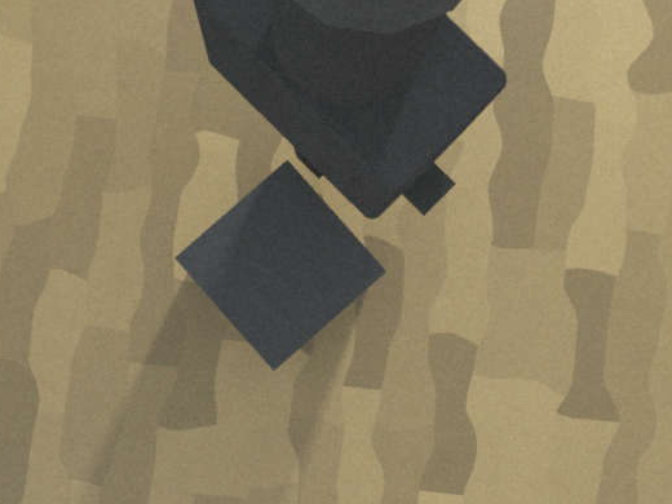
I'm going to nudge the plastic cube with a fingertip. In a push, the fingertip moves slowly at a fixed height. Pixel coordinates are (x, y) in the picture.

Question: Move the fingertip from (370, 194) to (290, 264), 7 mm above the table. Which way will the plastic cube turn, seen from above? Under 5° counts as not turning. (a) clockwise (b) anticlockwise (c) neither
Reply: c
